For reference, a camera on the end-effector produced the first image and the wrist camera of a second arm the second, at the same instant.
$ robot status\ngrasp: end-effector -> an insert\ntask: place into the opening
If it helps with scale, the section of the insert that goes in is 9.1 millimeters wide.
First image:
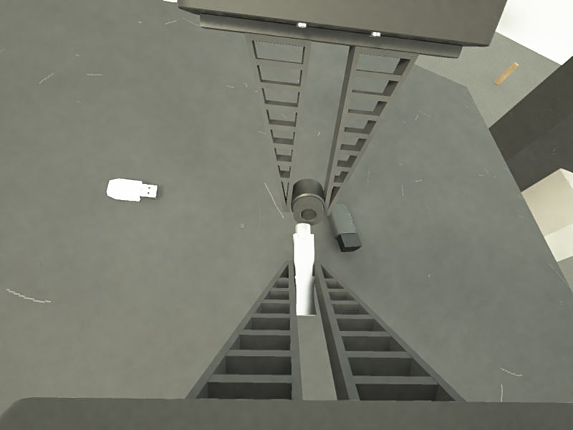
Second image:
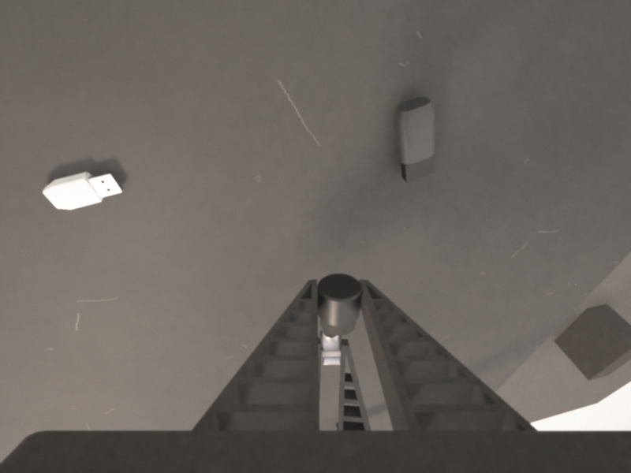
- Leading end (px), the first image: (302, 225)
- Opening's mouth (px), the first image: (308, 215)
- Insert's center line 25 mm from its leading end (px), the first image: (303, 267)
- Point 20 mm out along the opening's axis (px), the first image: (310, 239)
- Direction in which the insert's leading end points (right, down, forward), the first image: [0.00, -0.93, 0.37]
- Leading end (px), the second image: (330, 330)
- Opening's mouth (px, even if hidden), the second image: (337, 322)
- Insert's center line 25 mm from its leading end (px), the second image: (331, 344)
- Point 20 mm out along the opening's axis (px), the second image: (336, 348)
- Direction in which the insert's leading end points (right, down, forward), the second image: [-0.05, -0.58, -0.81]
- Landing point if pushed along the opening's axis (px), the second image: (331, 319)
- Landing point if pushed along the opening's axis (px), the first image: (302, 217)

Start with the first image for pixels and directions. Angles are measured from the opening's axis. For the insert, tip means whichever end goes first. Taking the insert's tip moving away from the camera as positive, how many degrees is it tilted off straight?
-25°

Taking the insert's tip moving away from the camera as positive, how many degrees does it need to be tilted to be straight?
25°

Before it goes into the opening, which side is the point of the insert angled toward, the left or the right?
It's angled toward the right.

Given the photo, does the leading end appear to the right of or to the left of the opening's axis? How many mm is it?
3.8 mm left

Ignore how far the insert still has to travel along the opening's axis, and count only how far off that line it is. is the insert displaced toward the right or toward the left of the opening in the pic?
toward the left

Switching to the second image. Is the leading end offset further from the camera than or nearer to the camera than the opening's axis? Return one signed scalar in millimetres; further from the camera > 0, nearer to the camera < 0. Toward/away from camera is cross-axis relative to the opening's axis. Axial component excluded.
1.5
